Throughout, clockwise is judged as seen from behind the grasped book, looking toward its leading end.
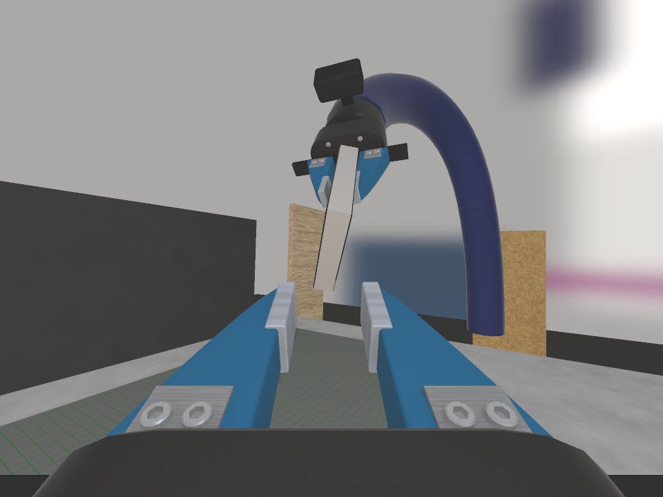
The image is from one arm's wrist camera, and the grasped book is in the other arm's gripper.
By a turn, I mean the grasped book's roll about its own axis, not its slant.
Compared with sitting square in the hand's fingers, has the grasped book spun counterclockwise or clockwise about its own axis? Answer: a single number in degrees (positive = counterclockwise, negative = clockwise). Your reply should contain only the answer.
22.7
